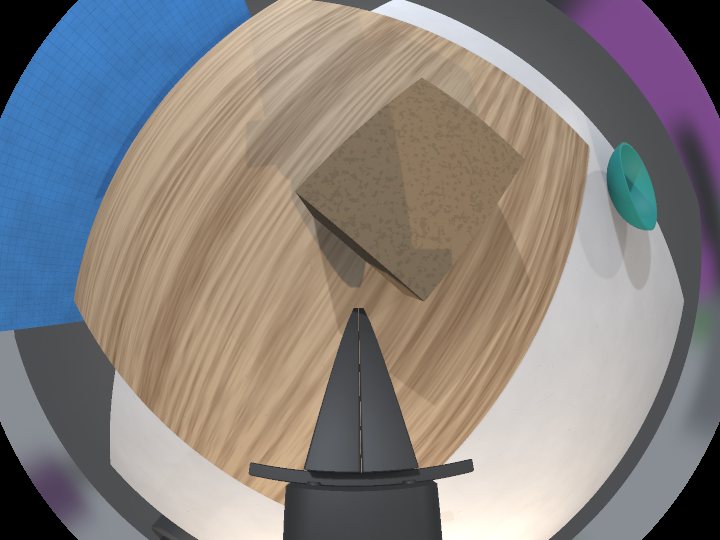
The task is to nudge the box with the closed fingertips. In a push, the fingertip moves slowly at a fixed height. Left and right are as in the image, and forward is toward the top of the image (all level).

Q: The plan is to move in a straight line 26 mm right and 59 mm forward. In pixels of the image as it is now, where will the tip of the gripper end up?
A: [402, 212]

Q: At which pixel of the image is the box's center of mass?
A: [416, 183]

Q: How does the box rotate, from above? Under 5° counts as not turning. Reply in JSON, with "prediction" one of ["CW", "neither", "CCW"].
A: {"prediction": "neither"}
